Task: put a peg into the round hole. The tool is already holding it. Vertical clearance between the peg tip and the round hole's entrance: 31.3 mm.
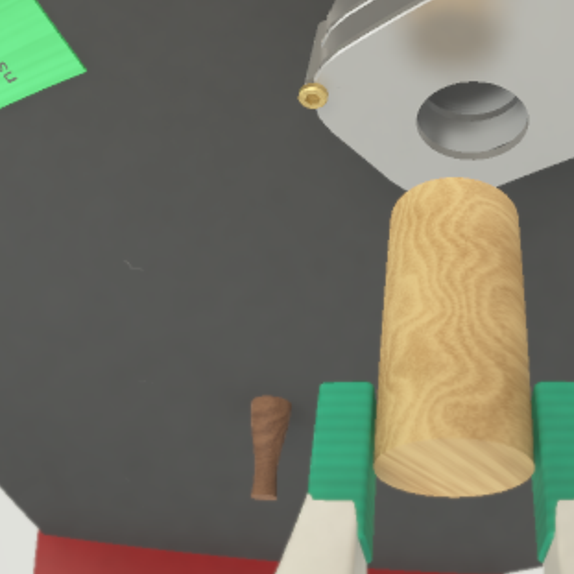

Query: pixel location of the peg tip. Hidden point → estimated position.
(454, 223)

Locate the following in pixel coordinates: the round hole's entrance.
(472, 123)

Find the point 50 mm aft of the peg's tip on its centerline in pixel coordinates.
(453, 455)

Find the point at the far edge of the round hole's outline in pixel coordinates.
(472, 160)

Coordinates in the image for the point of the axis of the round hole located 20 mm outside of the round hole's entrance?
(474, 186)

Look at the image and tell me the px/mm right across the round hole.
4.4

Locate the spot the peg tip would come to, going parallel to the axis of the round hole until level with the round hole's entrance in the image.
(453, 117)

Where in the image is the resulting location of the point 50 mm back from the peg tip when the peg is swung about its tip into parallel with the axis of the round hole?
(457, 466)

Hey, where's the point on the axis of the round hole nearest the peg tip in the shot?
(476, 228)

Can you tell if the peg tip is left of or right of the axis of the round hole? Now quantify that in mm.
Left, 4.3 mm

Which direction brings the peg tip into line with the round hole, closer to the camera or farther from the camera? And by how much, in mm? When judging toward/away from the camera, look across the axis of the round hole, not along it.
Farther, 1.9 mm

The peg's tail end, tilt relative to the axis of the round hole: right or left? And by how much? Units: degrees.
0°

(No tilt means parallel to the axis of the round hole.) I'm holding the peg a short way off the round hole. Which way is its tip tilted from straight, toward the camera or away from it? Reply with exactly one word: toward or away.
away

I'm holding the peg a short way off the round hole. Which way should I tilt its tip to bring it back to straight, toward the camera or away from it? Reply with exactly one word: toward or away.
toward
